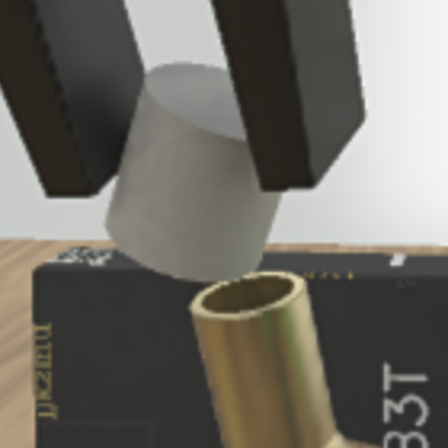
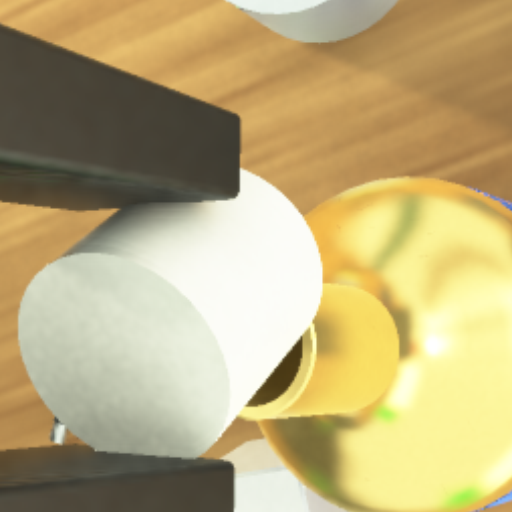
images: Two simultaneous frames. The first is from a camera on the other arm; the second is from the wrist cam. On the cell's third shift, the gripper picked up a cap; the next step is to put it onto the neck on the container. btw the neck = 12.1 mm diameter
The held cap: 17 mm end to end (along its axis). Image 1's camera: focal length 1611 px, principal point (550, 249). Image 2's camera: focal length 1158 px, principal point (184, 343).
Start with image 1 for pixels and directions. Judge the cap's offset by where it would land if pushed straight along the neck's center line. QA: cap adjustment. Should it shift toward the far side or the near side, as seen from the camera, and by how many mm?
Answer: Near side, 4 mm
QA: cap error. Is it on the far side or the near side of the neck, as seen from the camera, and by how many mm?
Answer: Far side, 4 mm
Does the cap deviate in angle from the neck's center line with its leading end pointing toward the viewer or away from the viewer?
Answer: Away
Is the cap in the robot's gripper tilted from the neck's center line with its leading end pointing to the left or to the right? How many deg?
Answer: Left, 26°
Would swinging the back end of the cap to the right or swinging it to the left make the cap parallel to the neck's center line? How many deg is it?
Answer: Left, 26°
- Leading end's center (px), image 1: (182, 241)
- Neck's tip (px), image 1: (248, 294)
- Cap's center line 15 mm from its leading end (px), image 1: (221, 115)
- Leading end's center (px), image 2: (225, 261)
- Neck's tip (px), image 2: (249, 347)
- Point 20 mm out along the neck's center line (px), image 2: (103, 343)
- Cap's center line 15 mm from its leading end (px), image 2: (132, 352)
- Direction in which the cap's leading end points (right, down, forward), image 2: [0.45, -0.47, 0.76]
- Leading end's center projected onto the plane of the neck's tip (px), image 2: (262, 266)
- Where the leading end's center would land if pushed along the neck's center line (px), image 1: (194, 291)
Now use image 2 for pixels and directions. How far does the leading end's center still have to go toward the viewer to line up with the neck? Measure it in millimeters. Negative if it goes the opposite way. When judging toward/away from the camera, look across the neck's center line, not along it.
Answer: -1
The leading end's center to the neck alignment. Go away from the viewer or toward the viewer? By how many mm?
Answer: Away, 1 mm
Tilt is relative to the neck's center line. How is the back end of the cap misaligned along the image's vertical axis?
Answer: Tilted down
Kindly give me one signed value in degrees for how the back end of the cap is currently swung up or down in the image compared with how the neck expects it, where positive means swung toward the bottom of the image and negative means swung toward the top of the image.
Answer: +29°
